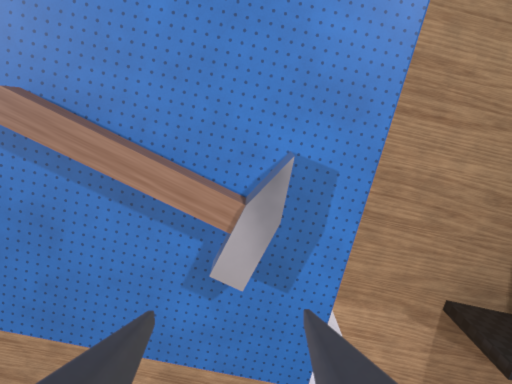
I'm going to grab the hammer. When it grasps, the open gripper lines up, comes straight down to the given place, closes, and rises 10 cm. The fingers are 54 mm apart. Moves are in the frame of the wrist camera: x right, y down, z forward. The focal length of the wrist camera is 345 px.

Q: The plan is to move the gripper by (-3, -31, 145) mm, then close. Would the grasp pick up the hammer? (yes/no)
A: no

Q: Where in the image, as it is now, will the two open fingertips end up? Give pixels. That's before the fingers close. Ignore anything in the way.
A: (205, 210) and (274, 209)
